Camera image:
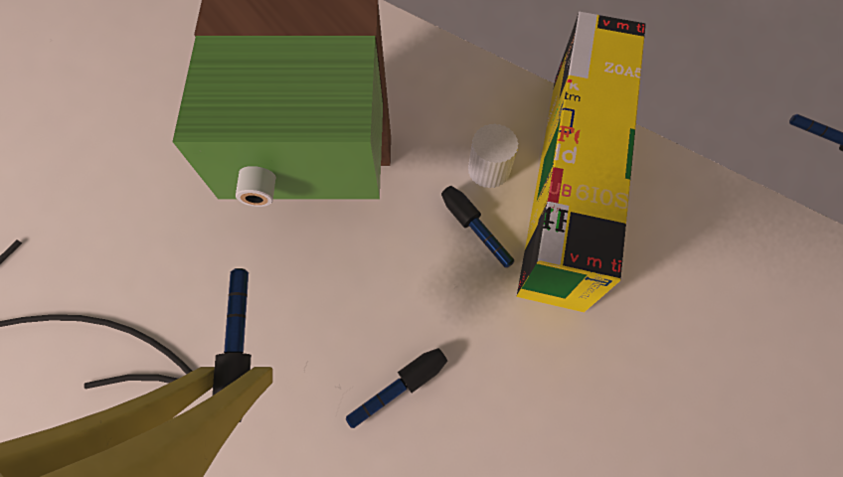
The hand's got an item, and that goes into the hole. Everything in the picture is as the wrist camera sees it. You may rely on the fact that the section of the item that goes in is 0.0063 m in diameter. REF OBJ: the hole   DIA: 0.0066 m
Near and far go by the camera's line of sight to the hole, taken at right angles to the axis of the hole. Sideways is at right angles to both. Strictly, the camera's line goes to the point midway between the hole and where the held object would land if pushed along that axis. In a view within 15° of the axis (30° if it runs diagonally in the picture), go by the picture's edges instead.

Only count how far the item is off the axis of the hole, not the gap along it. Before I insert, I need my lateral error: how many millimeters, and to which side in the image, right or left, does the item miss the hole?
1.5 mm, left

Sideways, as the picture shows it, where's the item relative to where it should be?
Too far left

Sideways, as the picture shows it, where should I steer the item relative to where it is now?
Further right

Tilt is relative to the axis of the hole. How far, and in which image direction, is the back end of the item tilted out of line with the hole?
4° to the right

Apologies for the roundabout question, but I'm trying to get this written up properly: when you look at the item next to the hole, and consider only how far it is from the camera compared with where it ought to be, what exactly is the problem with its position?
It's too far from the camera

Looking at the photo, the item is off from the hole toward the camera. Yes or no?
No

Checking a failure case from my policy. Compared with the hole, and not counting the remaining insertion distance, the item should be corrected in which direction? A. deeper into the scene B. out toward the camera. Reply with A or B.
B
